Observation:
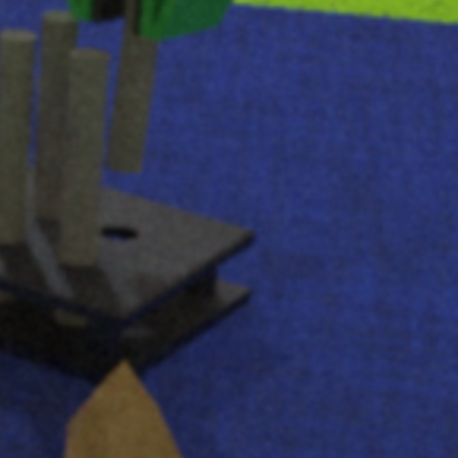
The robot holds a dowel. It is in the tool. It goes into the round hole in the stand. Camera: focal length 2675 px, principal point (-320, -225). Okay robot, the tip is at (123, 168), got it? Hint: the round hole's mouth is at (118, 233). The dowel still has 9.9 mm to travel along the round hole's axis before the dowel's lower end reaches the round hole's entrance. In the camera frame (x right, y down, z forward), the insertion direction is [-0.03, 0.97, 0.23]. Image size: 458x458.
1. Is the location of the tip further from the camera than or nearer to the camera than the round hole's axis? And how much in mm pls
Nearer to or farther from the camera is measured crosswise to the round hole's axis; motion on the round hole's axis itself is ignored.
nearer, 0.1 mm
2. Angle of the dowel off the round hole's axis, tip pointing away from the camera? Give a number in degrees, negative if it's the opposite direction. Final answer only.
-5.9
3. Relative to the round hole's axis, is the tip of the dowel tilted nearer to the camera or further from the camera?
nearer
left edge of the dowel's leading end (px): (104, 165)
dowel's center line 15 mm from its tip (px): (137, 65)
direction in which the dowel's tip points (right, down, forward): [-0.11, 0.98, 0.14]
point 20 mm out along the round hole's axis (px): (127, 100)
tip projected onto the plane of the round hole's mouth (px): (118, 233)
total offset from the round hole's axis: 0.1 mm
